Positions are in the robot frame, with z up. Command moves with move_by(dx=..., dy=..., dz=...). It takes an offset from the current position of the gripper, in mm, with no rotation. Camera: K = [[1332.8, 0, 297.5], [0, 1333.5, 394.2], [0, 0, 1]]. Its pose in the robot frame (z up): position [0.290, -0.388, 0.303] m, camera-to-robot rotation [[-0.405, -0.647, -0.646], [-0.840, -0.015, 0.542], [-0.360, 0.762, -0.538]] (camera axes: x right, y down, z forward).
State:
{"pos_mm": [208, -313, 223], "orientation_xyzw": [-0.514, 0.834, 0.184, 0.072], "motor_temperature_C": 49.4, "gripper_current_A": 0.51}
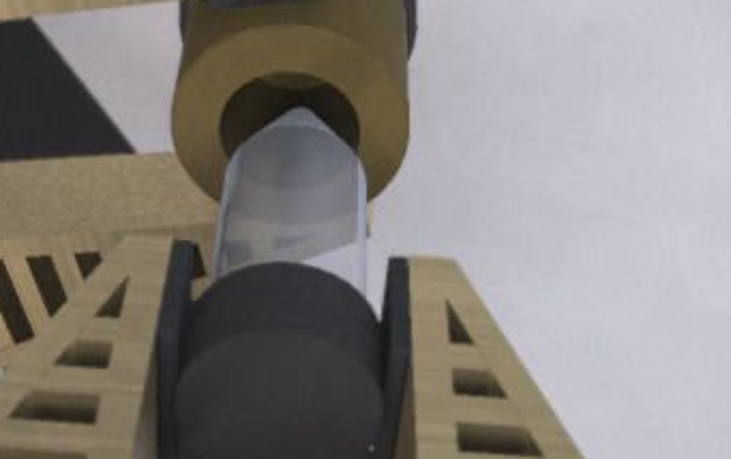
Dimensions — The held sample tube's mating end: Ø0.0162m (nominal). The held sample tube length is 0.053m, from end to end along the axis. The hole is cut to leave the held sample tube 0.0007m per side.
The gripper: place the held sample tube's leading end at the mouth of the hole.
move_by(dx=-1, dy=2, dz=0)
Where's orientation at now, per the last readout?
[-0.514, 0.834, 0.184, 0.072]
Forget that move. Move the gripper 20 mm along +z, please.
move_by(dx=0, dy=0, dz=20)
